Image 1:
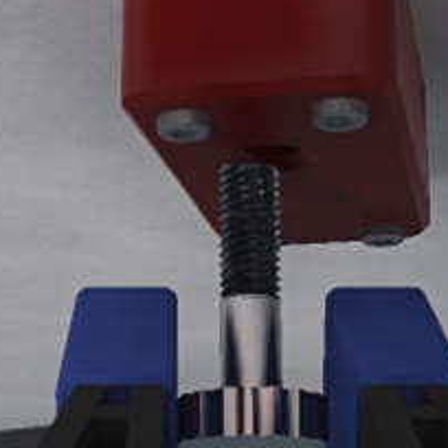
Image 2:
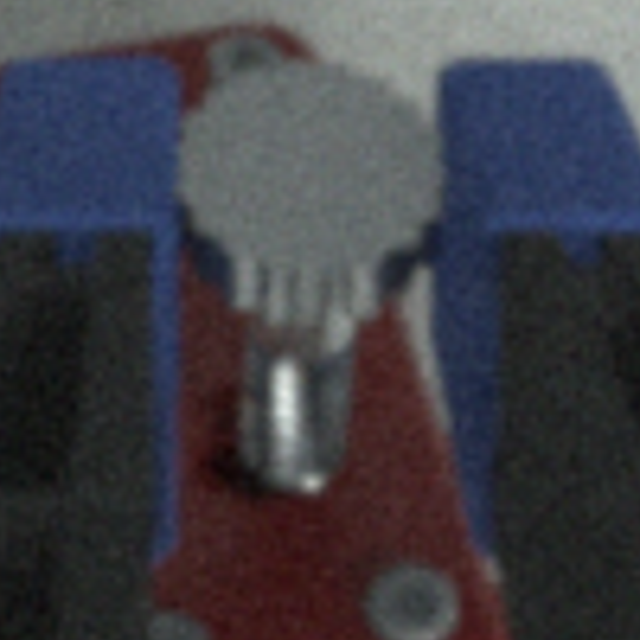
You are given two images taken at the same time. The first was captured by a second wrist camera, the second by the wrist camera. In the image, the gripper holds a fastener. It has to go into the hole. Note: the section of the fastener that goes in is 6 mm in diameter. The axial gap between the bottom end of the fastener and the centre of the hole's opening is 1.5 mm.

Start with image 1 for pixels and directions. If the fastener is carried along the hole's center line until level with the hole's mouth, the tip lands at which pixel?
(248, 154)
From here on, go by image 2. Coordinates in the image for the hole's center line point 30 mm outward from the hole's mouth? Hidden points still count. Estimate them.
(266, 121)
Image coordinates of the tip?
(295, 447)
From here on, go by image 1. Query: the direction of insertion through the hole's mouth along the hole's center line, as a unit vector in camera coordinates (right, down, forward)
[0.00, -0.96, 0.28]
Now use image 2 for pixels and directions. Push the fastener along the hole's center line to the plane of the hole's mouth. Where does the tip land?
(295, 461)
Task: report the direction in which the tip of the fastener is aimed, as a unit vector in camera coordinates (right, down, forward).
[0.00, 0.69, 0.73]
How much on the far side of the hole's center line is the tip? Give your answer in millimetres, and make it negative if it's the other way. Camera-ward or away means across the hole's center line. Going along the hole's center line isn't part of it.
-1
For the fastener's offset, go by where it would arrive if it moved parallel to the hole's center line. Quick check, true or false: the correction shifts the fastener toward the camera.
False
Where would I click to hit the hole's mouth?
(256, 441)
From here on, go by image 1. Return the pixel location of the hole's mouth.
(271, 159)
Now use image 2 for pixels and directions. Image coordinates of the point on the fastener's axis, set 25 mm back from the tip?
(309, 186)
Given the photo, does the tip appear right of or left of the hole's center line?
Right
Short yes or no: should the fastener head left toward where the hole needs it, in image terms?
Yes
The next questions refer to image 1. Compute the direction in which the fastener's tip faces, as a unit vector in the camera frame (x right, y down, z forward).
[0.00, -0.96, 0.28]
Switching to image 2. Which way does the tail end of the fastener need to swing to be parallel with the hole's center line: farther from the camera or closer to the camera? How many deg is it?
0.0°
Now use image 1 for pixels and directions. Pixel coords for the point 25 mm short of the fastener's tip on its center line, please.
(252, 426)
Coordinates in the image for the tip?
(248, 169)
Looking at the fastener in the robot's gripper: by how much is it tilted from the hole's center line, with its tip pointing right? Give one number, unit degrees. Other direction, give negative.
-0.1
